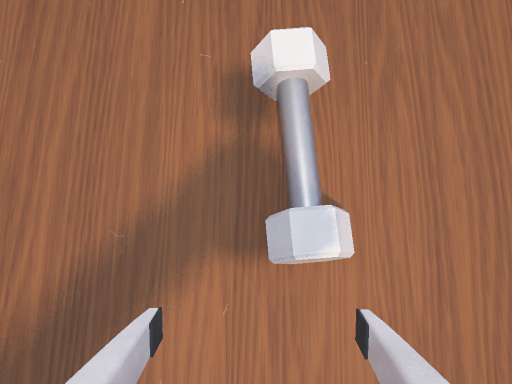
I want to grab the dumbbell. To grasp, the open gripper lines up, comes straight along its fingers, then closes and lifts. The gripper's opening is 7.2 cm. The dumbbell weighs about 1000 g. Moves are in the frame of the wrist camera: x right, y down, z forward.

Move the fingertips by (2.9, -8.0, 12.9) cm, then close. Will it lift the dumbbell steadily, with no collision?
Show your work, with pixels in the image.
Open fingertips: (247, 147) and (350, 148)
Their height above the table: 4.4 cm
Way in: clear.
Between the pads: nothing. They close 0.4 cm short of it.
Answer: No

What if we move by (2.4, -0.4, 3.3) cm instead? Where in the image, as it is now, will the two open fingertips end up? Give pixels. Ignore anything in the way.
(232, 290) and (389, 291)

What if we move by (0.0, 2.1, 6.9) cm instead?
(192, 320) and (323, 321)

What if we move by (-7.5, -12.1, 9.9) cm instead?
(79, 75) and (195, 76)

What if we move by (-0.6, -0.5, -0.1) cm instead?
(145, 310) and (339, 311)

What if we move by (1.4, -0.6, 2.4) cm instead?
(207, 289) and (374, 291)

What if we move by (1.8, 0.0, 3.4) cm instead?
(219, 298) and (376, 299)

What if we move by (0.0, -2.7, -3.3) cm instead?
(136, 268) and (383, 269)

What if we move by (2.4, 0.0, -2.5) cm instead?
(221, 347) and (454, 349)
